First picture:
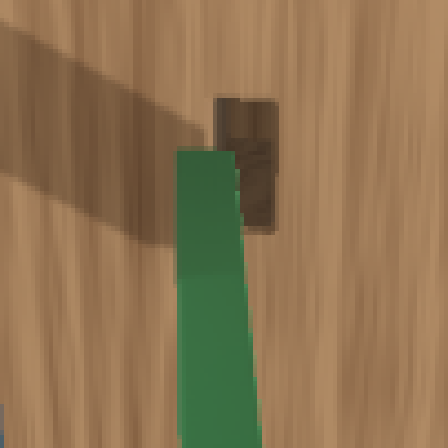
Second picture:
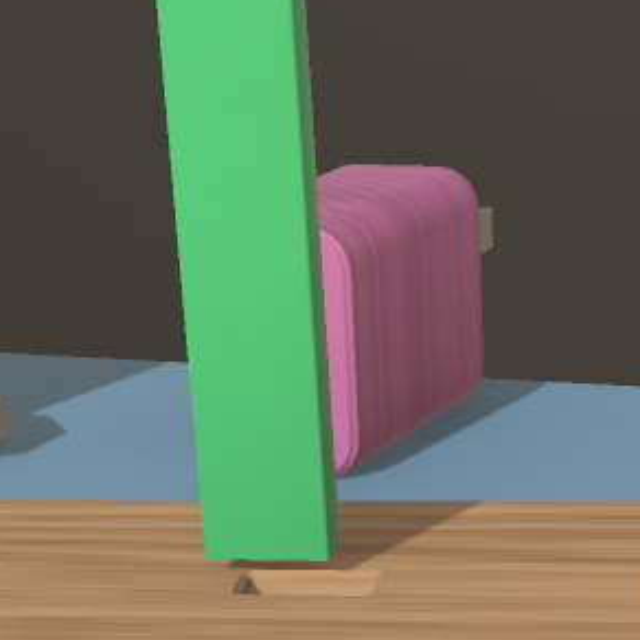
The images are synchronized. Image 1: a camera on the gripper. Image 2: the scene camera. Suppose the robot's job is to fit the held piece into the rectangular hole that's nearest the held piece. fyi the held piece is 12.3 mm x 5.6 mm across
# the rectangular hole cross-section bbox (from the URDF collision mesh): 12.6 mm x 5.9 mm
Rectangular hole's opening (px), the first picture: (242, 166)
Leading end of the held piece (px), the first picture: (204, 212)
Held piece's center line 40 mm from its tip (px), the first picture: (214, 392)
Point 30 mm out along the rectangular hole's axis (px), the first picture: (224, 287)
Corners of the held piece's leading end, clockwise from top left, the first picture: (175, 147), (235, 150), (232, 273), (176, 271)
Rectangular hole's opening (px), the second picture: (307, 582)
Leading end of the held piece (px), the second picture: (272, 547)
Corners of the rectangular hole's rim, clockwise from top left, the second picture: (249, 571), (377, 572), (367, 593), (236, 592)
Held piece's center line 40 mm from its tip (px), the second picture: (242, 145)
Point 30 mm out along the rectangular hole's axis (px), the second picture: (290, 275)
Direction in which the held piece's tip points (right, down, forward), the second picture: [0.12, 0.90, 0.43]
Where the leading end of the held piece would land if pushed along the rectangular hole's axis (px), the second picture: (274, 569)
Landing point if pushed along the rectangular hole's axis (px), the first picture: (206, 203)

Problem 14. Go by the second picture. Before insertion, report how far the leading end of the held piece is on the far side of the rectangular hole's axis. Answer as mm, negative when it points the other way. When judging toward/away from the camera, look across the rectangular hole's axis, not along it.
4.2

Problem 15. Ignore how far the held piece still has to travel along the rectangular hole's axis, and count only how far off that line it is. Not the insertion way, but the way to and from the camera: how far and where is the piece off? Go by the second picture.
4.2 mm too far from the camera

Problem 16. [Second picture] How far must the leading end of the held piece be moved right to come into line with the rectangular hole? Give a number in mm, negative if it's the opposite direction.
3.1

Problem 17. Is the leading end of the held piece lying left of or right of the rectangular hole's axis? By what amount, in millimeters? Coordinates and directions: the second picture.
Left, 3.1 mm

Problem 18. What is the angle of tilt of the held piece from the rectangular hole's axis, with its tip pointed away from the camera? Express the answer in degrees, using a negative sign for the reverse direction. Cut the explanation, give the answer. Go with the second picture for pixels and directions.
4.8

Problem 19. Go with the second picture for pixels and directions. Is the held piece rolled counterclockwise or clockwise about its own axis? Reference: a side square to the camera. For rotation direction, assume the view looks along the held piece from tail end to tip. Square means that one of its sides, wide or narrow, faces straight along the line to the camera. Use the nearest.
Clockwise

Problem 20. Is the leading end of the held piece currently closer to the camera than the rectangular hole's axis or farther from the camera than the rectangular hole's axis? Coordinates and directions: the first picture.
Farther

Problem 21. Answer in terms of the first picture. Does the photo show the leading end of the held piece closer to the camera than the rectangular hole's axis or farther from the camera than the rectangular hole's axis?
Farther
